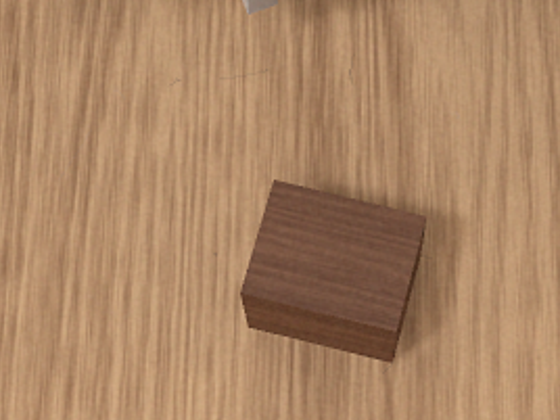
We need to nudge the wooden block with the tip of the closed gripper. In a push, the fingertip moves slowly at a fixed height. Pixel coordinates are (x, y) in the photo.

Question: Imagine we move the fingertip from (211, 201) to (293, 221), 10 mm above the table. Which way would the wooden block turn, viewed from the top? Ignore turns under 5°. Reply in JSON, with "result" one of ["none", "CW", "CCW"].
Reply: {"result": "CW"}
